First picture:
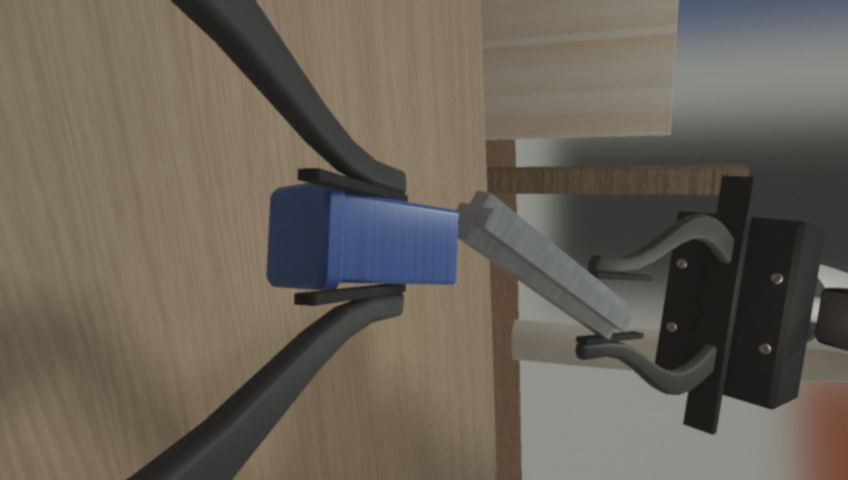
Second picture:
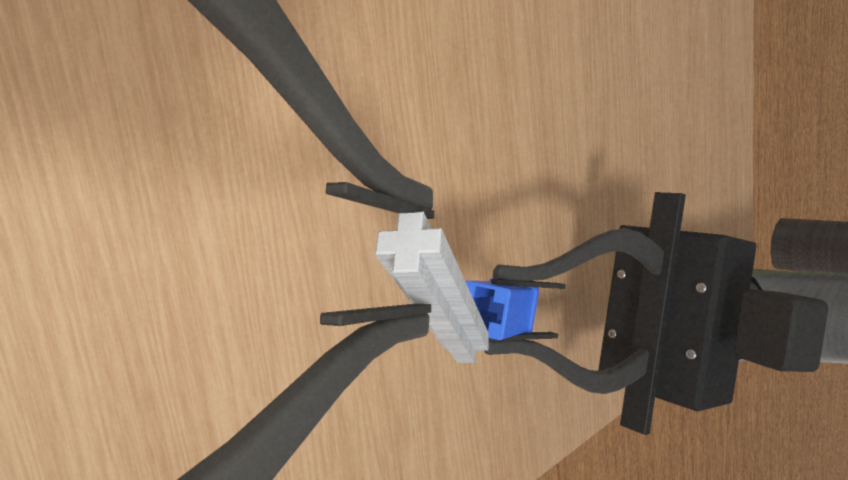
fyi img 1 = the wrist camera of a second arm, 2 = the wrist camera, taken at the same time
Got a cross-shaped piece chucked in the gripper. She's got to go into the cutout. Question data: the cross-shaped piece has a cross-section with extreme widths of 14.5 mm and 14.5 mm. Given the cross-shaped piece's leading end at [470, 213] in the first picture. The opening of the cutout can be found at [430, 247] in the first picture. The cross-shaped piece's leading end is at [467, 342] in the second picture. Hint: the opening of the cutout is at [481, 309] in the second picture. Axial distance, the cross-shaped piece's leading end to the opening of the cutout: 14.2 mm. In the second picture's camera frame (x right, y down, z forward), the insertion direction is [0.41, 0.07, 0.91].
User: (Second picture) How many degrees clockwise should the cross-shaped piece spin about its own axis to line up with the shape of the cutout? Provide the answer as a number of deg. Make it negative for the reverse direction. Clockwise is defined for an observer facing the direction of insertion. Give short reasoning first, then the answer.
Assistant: Across its tip, its midline runs from [447, 342] to [487, 342]
Matched to the cutout, that would run from [448, 337] to [486, 346]
So it's rolled about 14° anticlockwise
Answer: 14

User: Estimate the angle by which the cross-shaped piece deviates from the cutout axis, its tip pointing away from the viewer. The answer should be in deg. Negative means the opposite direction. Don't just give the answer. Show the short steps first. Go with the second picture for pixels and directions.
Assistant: Tip at [467, 342]
50 mm back along its center line: [436, 289]
If it were straight, that would be at [402, 360]
The difference has a component of 40.3 px toward the viewer
At about 3.48 px/mm, that's 40.3 / 3.48 = 11.6 mm
Its tail end leans asin(11.6 / 50) = 13° that way, so its tip points away from the viewer
Answer: 13

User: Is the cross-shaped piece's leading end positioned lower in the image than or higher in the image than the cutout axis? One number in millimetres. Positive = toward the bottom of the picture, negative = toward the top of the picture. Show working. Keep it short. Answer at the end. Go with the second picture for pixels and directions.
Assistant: Tip at [467, 342], cutout at [481, 309]
Gap along the axis ≈ 14.2 mm
Pushed straight in, it lands at [480, 338]
Its miss has a component of 27.9 px toward the bottom of the picture
Scale that way ≈ 2.79 px/mm
Offset = 27.9 / 2.79 = 10.0 mm
Answer: 10.0

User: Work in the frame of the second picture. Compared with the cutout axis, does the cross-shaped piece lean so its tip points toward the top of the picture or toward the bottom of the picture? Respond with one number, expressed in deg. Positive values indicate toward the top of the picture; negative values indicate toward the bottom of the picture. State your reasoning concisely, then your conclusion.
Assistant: Tip at [467, 342]
50 mm back along its center line: [436, 289]
If it were straight, that would be at [402, 360]
The difference has a component of 62.6 px toward the top of the picture
At about 3.87 px/mm, that's 62.6 / 3.87 = 16.2 mm
Its tail end leans asin(16.2 / 50) = 19° that way, so its tip points toward the bottom of the picture
Answer: -19
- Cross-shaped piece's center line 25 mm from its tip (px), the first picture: [523, 252]
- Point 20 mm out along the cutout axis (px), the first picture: [478, 251]
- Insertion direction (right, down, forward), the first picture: [-0.69, -0.07, -0.72]
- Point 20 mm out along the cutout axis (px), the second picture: [462, 312]
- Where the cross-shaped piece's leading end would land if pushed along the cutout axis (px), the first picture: [435, 207]
